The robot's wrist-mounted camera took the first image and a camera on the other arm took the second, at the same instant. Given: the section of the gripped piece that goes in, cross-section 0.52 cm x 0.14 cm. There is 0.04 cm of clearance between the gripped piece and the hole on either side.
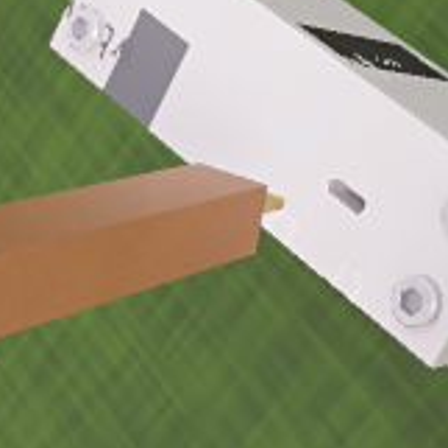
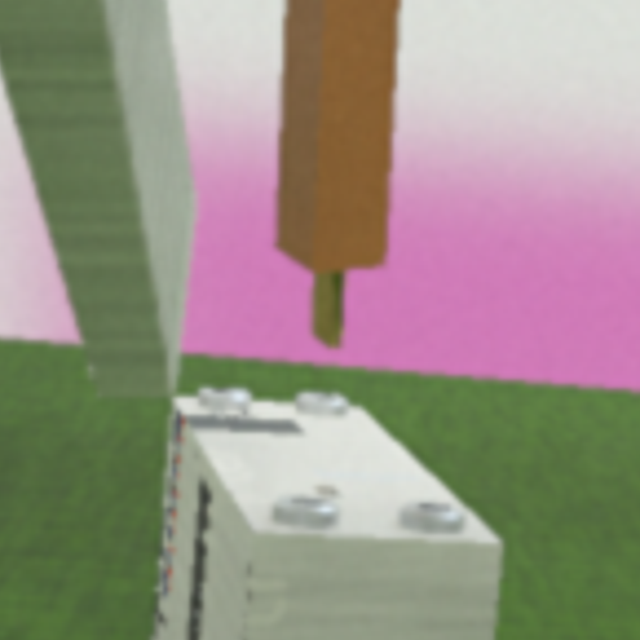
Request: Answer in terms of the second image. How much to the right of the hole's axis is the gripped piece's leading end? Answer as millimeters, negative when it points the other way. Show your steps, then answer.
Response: Tip at (326, 341), hole at (327, 490)
Gap along the axis ≈ 14.5 mm
Pushed straight in, it lands at (313, 488)
Its miss has a component of 13.6 px left
Scale that way ≈ 10.3 px/mm
Offset = 13.6 / 10.3 = 1.3 mm
So: -1.3
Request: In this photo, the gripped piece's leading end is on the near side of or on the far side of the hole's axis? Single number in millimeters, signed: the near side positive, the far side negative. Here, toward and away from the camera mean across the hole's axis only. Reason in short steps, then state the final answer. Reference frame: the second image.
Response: The second image: tip at (326, 341), hole at (327, 490)
The first image: tip at (265, 197), hole at (345, 195)
Let g be the gap along the axis, d the offset away from the second image's camera, and s the offset to the right in the second image
s ≈ -1.3 mm
In the second image it looks 14.3 mm out along the axis: 0.98 g + 0.19 d = 14.3
In the first image it looks 0.7 mm across the axis (down is positive): -0.65 d - 0.76 s = 0.7
Solving: g = 14.5 mm, d = 0.4 mm
So: -0.4
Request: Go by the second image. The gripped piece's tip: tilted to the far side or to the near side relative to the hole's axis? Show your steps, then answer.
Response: If it were straight, the gripped piece would be seen about 83° from end-on
It's seen about 72° from end-on
Its tail end leans 83 - 72 = 11° to the near side, so its tip points to the far side
So: Far side
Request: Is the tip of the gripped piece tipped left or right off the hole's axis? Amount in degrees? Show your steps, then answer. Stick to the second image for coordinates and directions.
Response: Tip at (326, 341)
30 mm back along its center line: (340, 34)
If it were straight, that would be at (353, 30)
The difference has a component of 11.9 px left
At about 10.67 px/mm, that's 11.9 / 10.67 = 1.1 mm
Its tail end leans asin(1.1 / 30) = 2° that way, so its tip points right
So: Right, 2 deg
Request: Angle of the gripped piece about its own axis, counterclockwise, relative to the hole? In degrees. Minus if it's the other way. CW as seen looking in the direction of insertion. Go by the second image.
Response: 16
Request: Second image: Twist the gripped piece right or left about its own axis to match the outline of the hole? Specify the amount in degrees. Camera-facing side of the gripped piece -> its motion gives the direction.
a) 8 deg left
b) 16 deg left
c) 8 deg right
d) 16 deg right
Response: b
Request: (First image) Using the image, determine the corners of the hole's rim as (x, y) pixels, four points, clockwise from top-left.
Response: (333, 174), (367, 201), (359, 216), (324, 189)
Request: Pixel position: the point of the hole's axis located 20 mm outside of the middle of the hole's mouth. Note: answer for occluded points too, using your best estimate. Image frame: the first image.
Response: (244, 189)
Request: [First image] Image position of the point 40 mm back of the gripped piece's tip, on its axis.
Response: (48, 255)
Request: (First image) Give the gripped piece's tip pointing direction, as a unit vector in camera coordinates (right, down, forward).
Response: [0.54, -0.17, 0.82]
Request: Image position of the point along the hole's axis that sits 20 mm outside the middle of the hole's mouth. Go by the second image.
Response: (344, 286)
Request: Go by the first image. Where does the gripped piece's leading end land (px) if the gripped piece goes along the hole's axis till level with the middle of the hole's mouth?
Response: (337, 200)
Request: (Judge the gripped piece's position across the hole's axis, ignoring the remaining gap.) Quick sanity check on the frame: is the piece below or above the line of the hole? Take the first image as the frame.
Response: Below
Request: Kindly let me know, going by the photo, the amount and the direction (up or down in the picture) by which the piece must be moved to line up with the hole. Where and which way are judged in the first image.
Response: Up, 0.7 mm
